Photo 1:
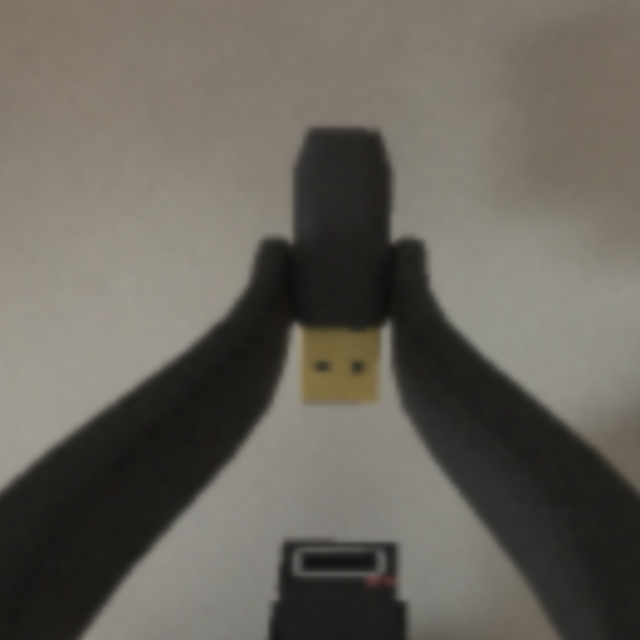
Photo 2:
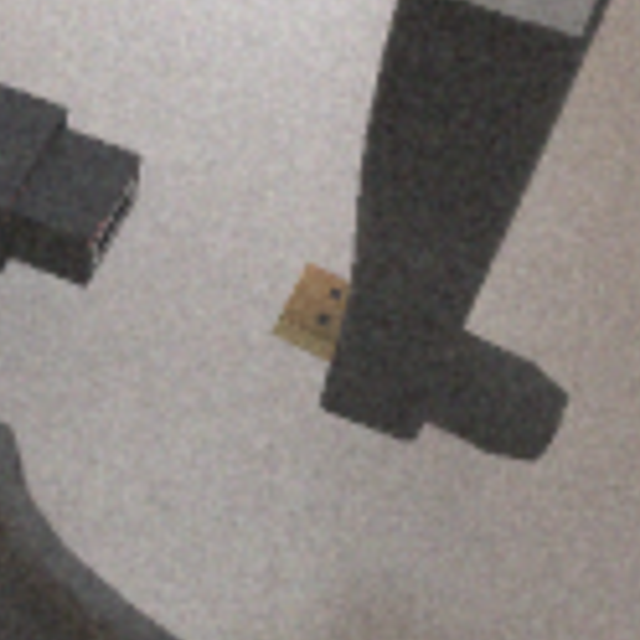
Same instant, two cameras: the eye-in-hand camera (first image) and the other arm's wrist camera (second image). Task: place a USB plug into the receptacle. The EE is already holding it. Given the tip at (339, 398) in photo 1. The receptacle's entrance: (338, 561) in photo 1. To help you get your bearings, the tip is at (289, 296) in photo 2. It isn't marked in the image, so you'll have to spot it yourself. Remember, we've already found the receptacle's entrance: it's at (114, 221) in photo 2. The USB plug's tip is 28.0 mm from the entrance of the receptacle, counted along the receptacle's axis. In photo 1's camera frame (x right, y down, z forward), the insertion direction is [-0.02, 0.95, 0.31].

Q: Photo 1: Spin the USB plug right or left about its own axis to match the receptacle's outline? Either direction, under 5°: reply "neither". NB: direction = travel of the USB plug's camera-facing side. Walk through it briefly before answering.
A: Across its tip, its midline runs from (300, 397) to (378, 398)
Matched to the receptacle, that would run from (300, 397) to (378, 398)
So it's rolled about 0°
So: neither
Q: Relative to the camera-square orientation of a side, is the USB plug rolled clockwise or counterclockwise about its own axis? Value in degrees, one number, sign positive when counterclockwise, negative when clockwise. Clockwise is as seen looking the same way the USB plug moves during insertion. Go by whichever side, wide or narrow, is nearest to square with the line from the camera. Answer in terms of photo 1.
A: -1
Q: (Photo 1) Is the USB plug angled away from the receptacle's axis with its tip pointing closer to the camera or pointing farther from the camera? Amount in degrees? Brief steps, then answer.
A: If it were straight, the USB plug would be seen about 62° from end-on
It's seen about 71° from end-on
Its back end leans 71 - 62 = 9° farther from the camera, so its tip points closer to the camera
So: closer, 9°
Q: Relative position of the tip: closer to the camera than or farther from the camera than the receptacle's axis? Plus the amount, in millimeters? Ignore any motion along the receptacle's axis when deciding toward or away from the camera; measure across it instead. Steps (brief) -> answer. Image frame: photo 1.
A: Photo 1: tip at (339, 398), receptacle at (338, 561)
Photo 2: tip at (289, 296), receptacle at (114, 221)
Let g be the gap along the axis, d the offset away from photo 1's camera, and s the offset to the right in photo 1
s ≈ 0.0 mm
In photo 1 it looks 24.0 mm out along the axis: 0.81 g + 0.58 d = 24.0
In photo 2 it looks 1.3 mm across the axis (down is positive): 0.61 d + 0.8 s = 1.3
Solving: g = 28.1 mm, d = 2.1 mm
So: farther, 2.1 mm
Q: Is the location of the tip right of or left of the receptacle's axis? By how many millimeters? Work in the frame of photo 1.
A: 0.0 mm
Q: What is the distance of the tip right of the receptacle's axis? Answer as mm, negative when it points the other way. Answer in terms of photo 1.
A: 0.0
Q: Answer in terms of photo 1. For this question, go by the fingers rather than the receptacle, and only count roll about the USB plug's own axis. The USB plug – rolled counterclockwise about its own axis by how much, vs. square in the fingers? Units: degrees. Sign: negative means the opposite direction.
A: 0
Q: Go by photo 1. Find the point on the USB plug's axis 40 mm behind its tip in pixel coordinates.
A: (343, 138)
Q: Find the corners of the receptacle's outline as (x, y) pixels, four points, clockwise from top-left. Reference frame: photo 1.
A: (301, 552), (377, 553), (377, 571), (299, 570)
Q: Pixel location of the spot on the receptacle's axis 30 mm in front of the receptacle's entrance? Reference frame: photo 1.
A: (339, 392)
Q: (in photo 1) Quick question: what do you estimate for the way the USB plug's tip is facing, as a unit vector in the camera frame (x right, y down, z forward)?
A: [-0.02, 0.99, 0.16]
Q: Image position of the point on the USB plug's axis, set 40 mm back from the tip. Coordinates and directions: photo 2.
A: (544, 424)
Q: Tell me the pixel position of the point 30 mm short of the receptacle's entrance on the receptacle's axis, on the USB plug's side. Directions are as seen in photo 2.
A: (304, 293)
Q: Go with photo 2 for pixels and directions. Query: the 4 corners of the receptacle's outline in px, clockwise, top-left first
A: (131, 183), (128, 203), (96, 260), (98, 239)
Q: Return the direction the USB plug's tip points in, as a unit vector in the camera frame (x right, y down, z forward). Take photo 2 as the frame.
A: [-0.87, -0.46, 0.16]
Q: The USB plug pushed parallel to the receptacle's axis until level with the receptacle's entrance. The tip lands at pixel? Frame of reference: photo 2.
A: (112, 230)
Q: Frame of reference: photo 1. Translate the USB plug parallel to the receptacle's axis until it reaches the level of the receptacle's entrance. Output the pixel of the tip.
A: (339, 554)
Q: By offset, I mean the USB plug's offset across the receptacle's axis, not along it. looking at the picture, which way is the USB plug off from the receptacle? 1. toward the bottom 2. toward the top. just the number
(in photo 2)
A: 1
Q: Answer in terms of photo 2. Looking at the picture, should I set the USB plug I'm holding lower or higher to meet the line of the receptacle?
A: higher
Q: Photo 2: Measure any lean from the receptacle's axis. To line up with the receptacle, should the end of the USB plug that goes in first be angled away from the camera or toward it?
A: away
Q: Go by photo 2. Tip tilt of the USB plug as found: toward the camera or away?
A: As found, the tip is tilted 7° toward the camera.
